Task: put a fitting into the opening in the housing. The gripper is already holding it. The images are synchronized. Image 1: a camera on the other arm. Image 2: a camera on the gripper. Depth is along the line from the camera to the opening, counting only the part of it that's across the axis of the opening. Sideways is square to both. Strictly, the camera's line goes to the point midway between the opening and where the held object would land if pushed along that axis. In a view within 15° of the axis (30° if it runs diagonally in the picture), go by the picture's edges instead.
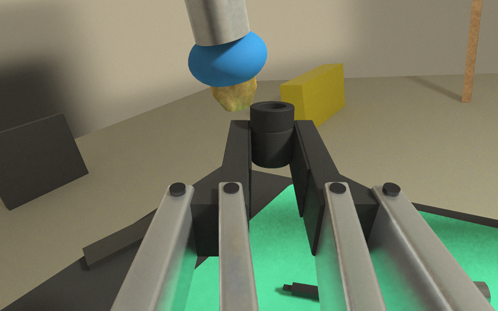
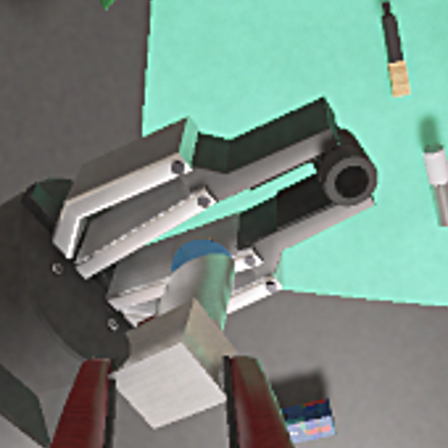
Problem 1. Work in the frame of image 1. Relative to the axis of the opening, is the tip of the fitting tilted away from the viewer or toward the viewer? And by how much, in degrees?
8° away
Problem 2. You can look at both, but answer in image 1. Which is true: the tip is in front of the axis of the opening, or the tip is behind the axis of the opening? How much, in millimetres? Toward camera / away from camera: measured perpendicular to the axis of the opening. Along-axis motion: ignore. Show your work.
Image 1: tip at [238, 106], opening at [272, 105]
Image 2: tip at [209, 249], opening at [352, 181]
Let g be the gap along the axis, d the offset away from image 1's camera, and s the offset to the right in image 1
s ≈ -10.3 mm
In image 1 it looks -0.1 mm out along the axis: 0.97 g + 0.22 d + 0.01 s = -0.1
In image 2 it looks -46.4 mm across the axis (right is positive): 1.0 d - 0.03 s = -46.4
Solving: g = 10.6 mm, d = -46.7 mm
Answer: 46.7 mm in front
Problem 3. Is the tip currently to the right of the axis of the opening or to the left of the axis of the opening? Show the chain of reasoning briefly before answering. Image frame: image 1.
Tip at [238, 106], opening at [272, 105]
Gap along the axis ≈ 10.6 mm
Pushed straight in, it lands at [239, 146]
Its miss has a component of 31.5 px to the left
Scale that way ≈ 3.05 px/mm
Offset = 31.5 / 3.05 = 10.3 mm
Answer: Left
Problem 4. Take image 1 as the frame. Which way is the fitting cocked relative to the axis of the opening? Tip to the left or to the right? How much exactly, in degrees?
10° right
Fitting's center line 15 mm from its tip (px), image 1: [224, 43]
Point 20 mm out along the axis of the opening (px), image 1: [272, 52]
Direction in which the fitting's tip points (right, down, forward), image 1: [0.19, 0.85, 0.48]
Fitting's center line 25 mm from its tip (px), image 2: [195, 294]
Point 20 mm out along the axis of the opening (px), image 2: [370, 214]
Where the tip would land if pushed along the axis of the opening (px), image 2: [206, 230]
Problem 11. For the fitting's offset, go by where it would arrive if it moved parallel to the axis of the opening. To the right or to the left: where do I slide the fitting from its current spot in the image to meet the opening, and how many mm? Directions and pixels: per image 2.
To the right, 47.8 mm
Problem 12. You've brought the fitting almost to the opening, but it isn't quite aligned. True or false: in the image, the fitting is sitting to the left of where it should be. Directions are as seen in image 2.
True
